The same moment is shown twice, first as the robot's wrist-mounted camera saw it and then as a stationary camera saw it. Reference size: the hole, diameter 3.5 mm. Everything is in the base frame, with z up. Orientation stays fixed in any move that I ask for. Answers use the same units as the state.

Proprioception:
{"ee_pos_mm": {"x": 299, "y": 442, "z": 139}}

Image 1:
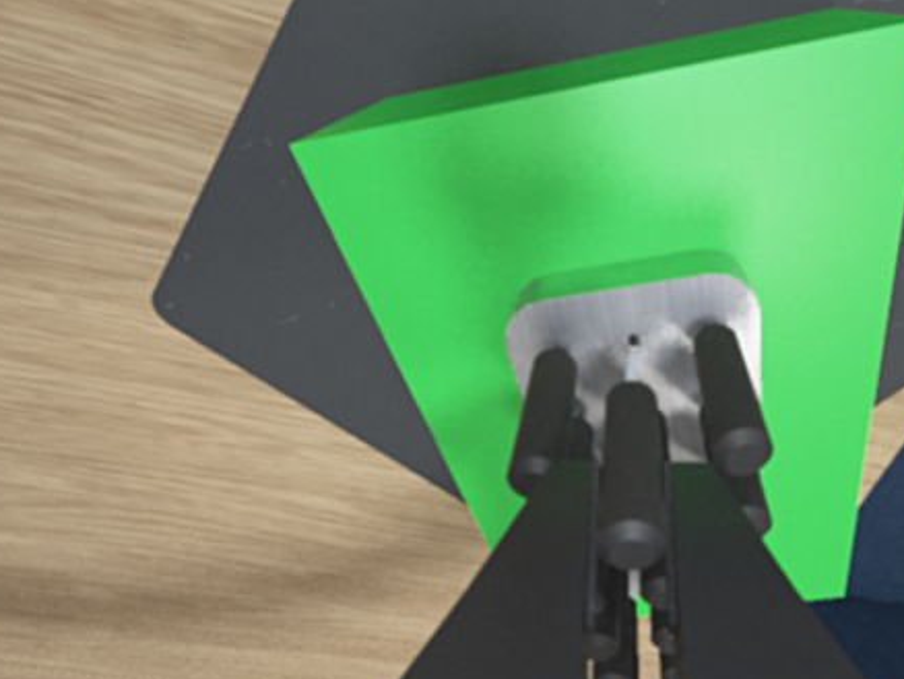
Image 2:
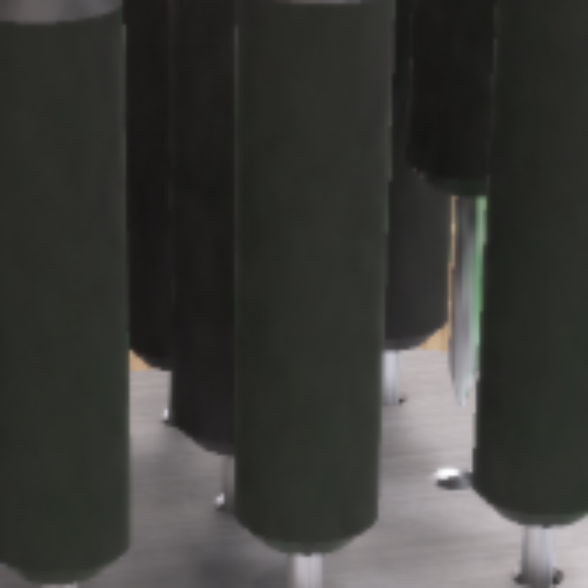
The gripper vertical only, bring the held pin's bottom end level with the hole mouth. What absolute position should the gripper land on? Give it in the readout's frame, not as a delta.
{"x": 299, "y": 442, "z": 132}
